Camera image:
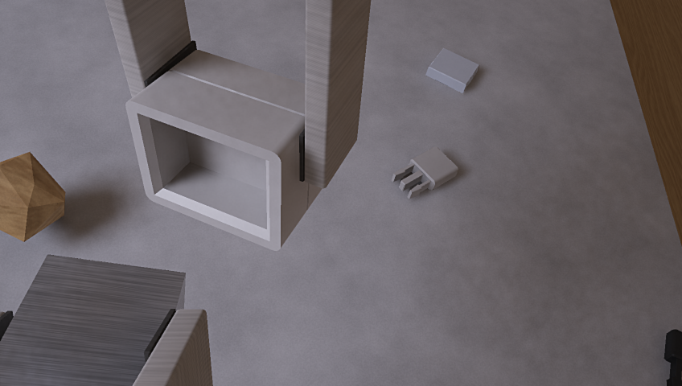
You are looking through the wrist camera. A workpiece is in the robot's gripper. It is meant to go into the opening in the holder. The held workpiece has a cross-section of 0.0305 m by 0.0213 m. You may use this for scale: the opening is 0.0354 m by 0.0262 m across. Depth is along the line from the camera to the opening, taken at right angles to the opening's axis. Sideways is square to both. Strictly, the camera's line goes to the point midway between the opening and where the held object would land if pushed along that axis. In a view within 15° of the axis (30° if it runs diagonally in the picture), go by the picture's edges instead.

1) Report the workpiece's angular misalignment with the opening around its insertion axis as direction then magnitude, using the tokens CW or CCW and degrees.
CW 7
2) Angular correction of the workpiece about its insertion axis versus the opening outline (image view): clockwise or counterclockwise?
counterclockwise
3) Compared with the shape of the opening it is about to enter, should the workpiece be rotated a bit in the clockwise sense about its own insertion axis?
No
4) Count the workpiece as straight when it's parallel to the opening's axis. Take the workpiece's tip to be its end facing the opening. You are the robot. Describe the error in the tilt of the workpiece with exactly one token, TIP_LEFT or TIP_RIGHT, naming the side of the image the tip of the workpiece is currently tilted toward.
TIP_LEFT
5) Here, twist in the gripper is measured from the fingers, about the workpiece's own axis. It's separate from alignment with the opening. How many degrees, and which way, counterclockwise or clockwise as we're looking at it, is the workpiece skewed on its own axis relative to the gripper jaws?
13 degrees clockwise
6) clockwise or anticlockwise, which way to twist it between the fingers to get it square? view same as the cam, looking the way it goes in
anticlockwise
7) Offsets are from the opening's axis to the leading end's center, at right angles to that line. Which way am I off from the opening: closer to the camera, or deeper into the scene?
Deeper into the scene.
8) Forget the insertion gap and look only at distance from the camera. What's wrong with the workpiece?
Too far from the camera.
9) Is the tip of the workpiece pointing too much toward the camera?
No
